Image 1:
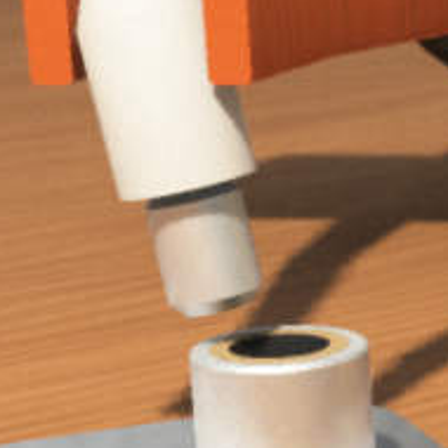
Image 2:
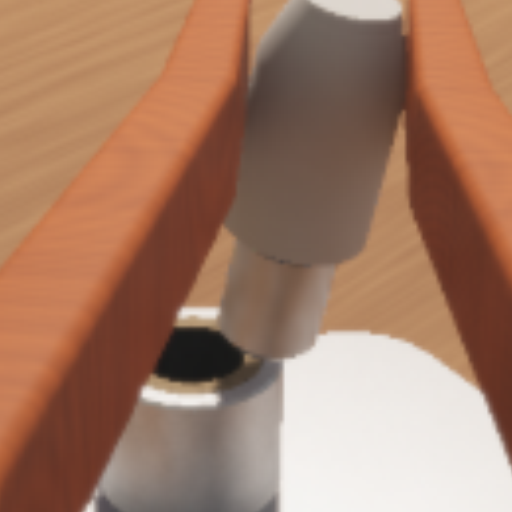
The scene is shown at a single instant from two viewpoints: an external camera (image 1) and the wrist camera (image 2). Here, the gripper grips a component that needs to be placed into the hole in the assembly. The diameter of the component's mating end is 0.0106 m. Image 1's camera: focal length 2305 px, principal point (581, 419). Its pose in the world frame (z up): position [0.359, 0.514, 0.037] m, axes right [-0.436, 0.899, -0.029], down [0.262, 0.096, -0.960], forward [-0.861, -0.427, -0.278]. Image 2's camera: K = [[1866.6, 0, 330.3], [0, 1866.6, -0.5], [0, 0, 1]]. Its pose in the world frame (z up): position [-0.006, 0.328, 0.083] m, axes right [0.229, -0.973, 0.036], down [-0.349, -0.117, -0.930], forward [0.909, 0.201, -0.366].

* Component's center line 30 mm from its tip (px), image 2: (329, 83)
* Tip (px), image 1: (220, 307)
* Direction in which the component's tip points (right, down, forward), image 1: [0.21, 0.95, 0.22]
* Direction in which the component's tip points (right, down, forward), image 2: [-0.22, 0.90, 0.37]
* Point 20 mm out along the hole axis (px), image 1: (267, 164)
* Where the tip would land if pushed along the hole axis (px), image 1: (222, 338)
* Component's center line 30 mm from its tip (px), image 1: (152, 38)
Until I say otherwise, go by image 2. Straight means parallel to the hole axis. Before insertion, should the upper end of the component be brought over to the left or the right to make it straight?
left
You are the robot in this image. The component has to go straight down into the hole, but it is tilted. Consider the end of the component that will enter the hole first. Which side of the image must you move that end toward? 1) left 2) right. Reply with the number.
2
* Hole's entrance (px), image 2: (192, 354)
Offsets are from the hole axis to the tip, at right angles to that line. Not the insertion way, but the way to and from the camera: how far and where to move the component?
3 mm farther from the camera
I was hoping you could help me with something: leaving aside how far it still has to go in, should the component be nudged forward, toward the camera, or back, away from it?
back
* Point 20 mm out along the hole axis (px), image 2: (193, 184)
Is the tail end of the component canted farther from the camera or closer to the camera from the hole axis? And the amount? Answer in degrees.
Closer, 1°
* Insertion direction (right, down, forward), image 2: [-0.04, 0.93, 0.37]
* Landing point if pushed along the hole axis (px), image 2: (263, 369)
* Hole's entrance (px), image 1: (279, 346)
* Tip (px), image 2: (263, 340)
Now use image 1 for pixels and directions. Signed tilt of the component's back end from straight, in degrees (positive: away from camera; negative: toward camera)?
+5°
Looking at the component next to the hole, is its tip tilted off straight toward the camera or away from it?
Its tip is tilted off toward the camera.
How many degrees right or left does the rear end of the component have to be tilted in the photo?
10° right.
